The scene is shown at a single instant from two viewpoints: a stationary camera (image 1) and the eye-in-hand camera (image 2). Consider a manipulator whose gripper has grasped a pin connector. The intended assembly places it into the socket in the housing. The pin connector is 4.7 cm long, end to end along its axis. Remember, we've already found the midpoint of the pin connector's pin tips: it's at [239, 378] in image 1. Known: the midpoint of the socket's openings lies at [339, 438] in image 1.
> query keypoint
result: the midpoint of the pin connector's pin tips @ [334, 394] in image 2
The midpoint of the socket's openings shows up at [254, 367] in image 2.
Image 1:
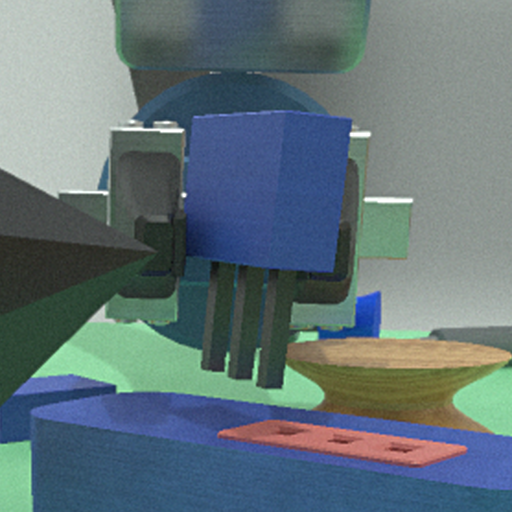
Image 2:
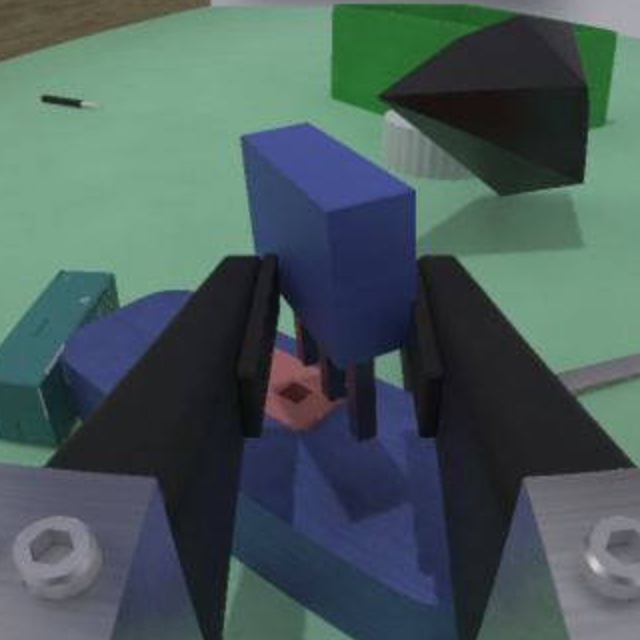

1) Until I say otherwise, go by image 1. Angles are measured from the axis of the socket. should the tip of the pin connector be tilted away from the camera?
yes
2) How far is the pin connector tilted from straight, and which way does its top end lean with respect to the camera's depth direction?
2.3 degrees, top end away from the camera
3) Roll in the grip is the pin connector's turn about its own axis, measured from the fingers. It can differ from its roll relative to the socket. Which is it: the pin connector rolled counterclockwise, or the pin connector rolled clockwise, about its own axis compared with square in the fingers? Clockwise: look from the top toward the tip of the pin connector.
counterclockwise
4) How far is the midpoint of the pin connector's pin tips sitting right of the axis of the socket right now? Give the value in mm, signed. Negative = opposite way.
-18.7
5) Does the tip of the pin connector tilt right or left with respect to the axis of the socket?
left
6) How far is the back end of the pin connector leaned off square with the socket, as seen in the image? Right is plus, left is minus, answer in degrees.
4.6°
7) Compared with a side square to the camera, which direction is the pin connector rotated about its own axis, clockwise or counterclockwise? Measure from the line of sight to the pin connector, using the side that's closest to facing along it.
counterclockwise
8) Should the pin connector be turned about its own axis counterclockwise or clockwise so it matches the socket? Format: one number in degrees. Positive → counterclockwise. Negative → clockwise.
27.0
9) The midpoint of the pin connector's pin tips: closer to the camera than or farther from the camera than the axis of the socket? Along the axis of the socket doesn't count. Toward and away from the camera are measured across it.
farther
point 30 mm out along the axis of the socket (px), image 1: [348, 266]
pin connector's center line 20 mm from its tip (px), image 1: [251, 271]
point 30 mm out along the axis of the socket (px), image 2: [248, 245]
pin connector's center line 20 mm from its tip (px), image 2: [327, 306]
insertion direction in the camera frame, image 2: [-0.03, 0.89, 0.46]
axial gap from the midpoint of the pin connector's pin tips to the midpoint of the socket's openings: 7.9 mm
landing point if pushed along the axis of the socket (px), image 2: [333, 425]
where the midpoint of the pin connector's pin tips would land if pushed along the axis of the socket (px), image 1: [238, 420]
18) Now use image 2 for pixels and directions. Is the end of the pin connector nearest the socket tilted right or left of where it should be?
right
